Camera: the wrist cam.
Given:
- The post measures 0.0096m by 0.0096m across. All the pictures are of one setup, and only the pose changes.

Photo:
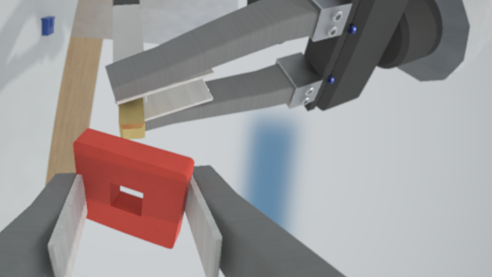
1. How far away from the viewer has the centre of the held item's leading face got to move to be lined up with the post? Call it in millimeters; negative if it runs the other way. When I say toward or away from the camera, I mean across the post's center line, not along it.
11.8

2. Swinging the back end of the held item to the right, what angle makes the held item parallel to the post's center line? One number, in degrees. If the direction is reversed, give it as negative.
25.2
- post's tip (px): (132, 134)
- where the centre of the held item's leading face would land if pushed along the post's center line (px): (132, 115)

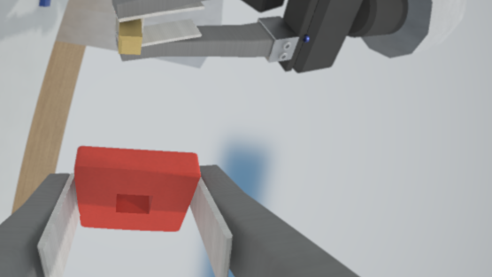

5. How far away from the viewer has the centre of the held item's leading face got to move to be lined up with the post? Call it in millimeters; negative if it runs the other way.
-2.6

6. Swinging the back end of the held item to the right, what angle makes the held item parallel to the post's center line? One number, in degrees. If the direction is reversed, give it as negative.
2.4
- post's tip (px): (130, 47)
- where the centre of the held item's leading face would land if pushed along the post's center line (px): (130, 52)

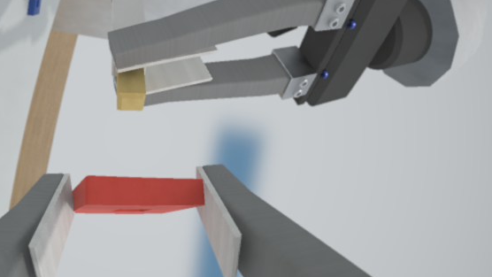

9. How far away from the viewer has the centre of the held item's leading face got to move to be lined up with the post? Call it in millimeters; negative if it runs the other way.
1.1

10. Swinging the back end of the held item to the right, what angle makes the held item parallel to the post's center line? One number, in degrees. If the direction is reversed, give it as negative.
1.5
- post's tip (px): (131, 104)
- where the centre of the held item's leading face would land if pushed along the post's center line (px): (127, 102)

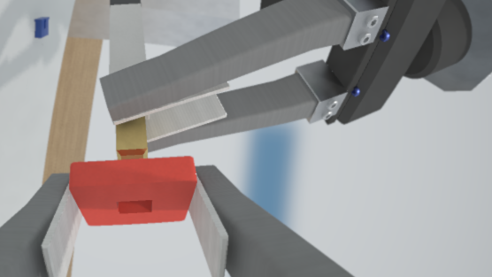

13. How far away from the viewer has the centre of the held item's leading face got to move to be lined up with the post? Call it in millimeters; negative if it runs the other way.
0.0

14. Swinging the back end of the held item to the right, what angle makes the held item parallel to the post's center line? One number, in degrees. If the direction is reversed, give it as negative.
0.0
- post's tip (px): (132, 160)
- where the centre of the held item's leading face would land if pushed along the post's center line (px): (132, 160)

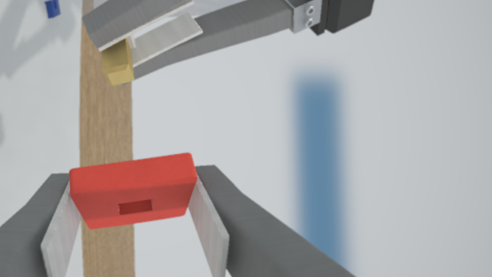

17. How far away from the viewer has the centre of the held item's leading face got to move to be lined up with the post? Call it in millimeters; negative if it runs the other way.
-1.5

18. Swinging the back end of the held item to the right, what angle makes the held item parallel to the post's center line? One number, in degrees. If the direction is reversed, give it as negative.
-2.4
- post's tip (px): (119, 77)
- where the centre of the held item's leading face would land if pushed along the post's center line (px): (121, 80)

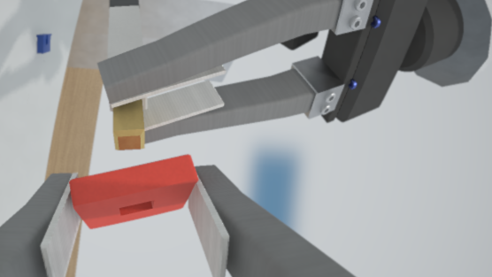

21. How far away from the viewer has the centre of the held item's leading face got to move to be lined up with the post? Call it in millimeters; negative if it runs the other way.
-5.1

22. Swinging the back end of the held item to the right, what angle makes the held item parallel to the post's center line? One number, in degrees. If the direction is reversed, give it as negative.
-10.6
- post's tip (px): (129, 143)
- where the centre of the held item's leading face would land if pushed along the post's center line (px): (130, 153)

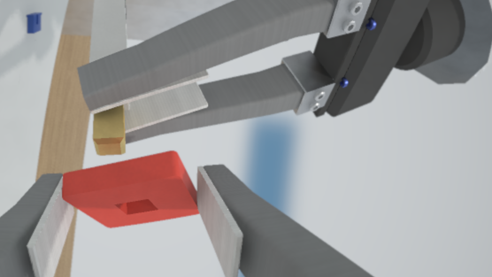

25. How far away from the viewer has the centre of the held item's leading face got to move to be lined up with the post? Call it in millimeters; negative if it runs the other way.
-1.8

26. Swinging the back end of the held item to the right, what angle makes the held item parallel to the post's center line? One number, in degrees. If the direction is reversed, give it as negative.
0.0
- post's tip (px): (109, 149)
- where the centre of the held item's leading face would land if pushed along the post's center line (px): (134, 152)

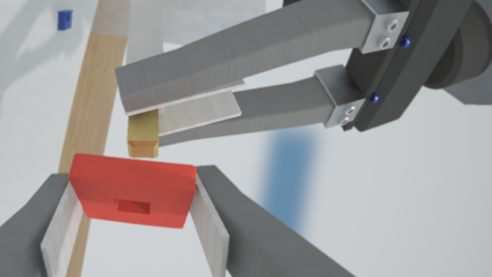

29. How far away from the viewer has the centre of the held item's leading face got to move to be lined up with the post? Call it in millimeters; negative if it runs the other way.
-1.5

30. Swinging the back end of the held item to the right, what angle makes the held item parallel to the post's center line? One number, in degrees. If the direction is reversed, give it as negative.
5.6
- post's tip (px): (143, 152)
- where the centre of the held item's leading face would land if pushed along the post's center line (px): (137, 154)
